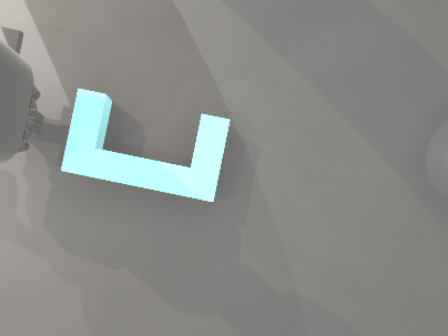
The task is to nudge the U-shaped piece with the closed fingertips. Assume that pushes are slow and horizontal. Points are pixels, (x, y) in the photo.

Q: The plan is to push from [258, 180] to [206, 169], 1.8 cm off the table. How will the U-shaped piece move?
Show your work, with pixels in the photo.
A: In the photo, it goes mostly left.
The center of mass is at [145, 156].
The push's line passes through the center of mass.
Pushing left, through the center of mass, slides it with almost no turn.
Answer: It slides along with almost no turn.
